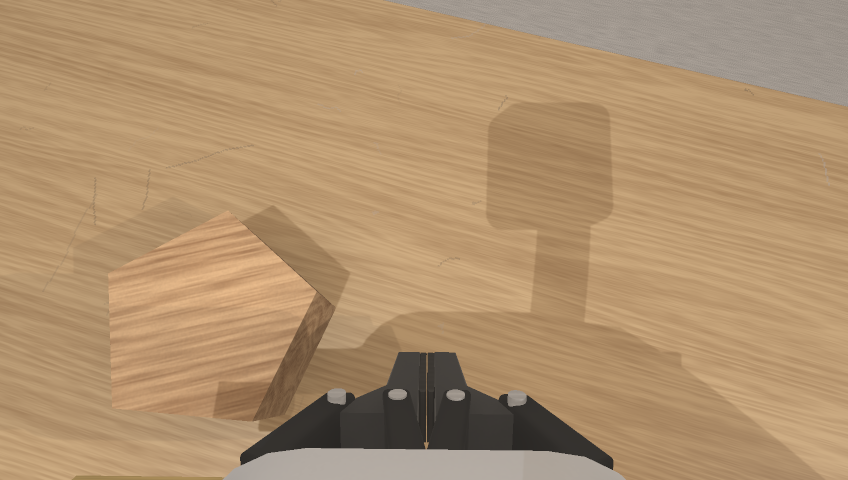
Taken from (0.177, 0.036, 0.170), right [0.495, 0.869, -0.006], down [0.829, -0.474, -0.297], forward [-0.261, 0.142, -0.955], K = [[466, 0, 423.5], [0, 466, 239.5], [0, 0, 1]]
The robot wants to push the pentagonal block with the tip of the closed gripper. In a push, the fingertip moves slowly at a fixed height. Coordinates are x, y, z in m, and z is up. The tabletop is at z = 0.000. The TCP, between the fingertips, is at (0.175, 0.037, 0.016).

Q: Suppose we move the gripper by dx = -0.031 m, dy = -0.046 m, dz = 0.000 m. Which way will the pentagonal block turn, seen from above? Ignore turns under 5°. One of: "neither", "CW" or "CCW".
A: CW

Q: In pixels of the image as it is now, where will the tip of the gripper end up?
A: (255, 362)

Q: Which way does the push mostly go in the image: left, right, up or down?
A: left
